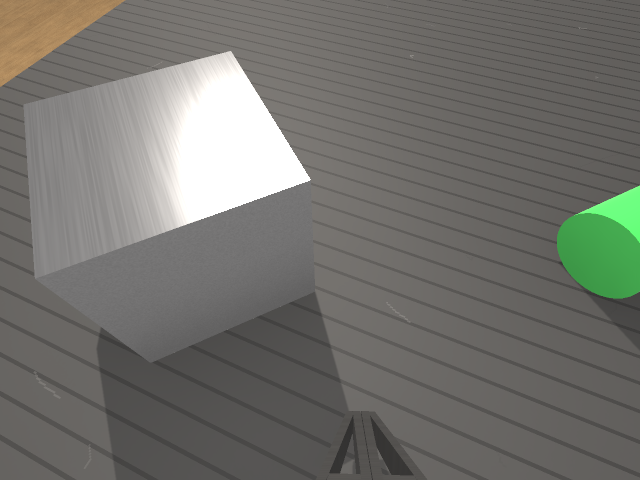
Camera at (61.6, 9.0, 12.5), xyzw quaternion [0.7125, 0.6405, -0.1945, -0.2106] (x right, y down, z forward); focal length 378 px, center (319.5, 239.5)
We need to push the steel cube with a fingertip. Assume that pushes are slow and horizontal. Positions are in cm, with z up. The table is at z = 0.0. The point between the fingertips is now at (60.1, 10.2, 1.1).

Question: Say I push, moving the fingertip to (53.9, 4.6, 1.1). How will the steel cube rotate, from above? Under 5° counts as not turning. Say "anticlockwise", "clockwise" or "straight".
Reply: clockwise
